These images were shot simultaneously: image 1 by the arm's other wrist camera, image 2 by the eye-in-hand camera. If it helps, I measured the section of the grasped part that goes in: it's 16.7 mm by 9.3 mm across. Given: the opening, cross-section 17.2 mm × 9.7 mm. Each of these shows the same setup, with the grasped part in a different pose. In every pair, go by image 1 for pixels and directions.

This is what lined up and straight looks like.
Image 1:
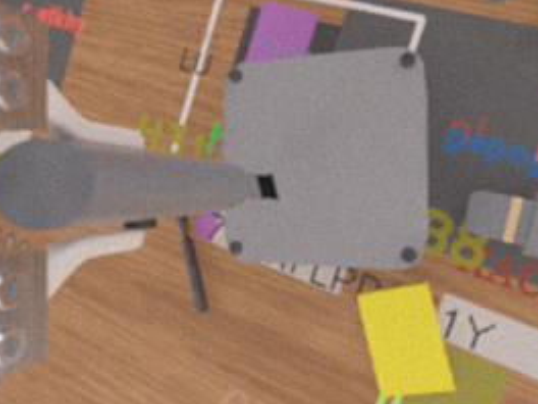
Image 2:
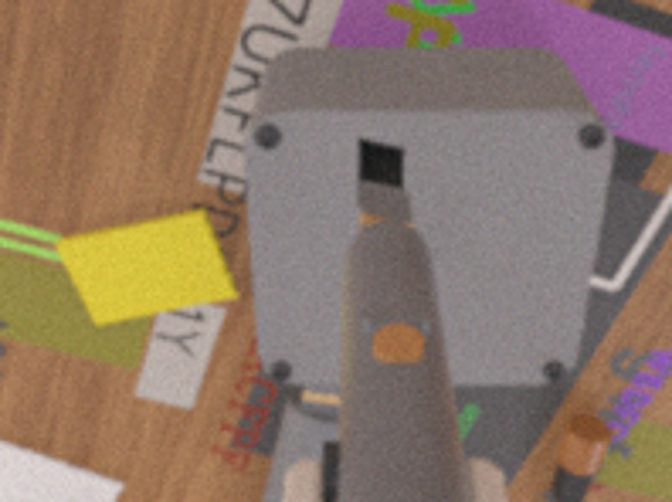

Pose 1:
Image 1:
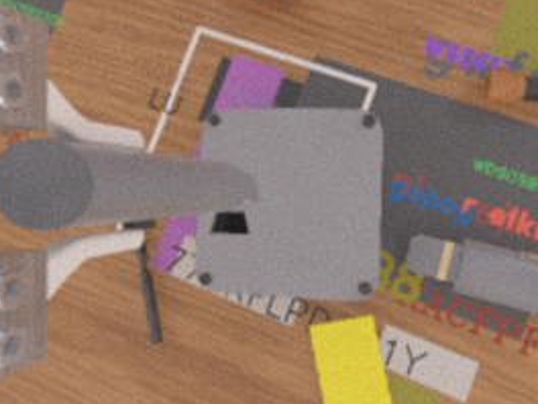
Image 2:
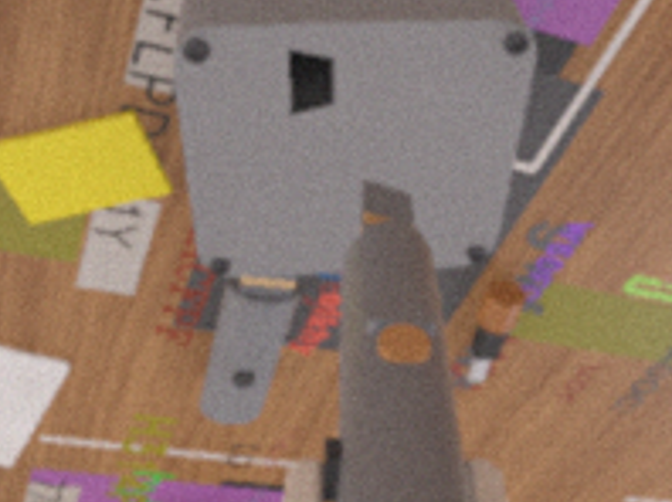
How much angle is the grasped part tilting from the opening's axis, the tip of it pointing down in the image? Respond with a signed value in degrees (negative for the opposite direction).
-5
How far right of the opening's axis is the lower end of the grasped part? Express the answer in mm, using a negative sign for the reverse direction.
11.6
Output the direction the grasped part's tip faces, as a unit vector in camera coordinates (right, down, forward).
[0.33, 0.01, 0.94]
